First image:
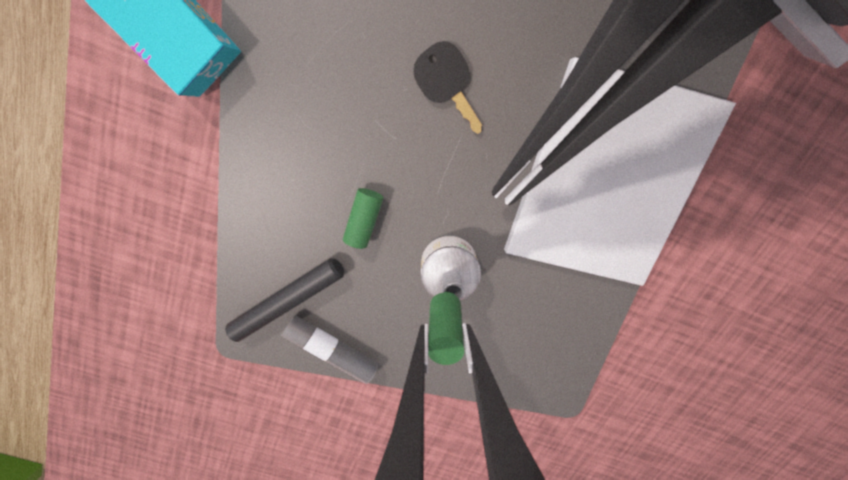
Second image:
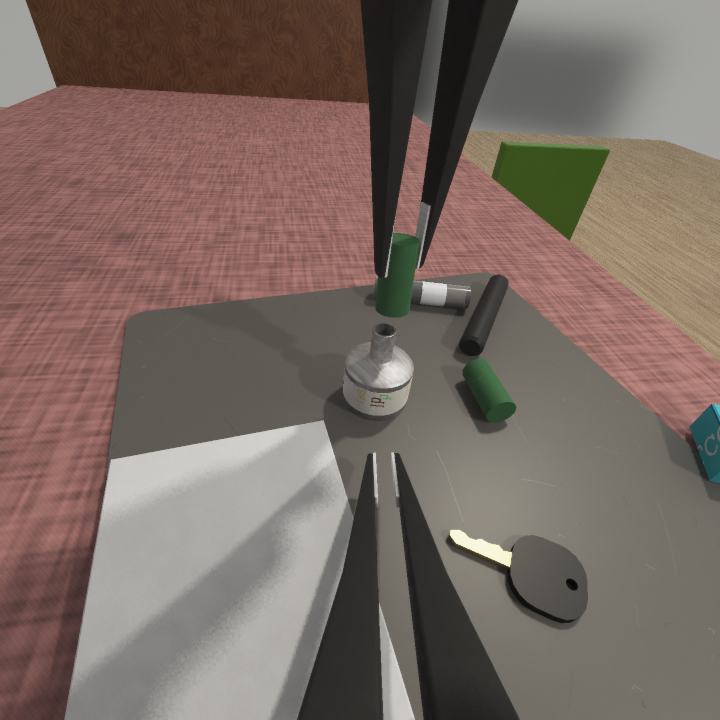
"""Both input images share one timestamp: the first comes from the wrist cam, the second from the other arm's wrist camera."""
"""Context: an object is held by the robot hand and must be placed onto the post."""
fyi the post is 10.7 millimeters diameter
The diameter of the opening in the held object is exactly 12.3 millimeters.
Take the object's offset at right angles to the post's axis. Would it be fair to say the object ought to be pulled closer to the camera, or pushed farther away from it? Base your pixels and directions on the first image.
pulled
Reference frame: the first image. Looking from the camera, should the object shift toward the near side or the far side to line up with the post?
Near side
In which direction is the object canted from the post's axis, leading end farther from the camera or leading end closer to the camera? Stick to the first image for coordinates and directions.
closer
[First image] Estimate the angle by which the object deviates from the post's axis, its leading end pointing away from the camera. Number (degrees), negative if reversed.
-6
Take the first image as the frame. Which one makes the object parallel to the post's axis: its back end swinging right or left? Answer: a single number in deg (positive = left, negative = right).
-3
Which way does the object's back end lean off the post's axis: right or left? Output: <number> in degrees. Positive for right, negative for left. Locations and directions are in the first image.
-3
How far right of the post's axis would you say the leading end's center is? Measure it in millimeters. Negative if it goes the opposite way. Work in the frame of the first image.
-4.6
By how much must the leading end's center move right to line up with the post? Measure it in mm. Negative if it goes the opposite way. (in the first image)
4.6
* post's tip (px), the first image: (453, 293)
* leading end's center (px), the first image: (445, 304)
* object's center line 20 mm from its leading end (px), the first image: (445, 332)
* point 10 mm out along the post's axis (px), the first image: (454, 303)
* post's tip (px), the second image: (384, 329)
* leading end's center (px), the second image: (392, 309)
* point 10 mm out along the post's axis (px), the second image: (387, 310)
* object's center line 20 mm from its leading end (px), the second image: (397, 266)
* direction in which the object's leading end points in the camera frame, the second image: [-0.06, 0.82, 0.57]
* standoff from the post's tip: 8.0 mm
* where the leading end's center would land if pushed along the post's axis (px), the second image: (389, 324)
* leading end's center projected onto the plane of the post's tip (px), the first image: (444, 296)
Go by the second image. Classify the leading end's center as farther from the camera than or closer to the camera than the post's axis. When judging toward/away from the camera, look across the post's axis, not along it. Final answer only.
farther
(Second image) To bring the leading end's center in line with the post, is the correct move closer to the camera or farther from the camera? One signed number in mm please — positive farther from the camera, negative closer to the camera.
-4.4
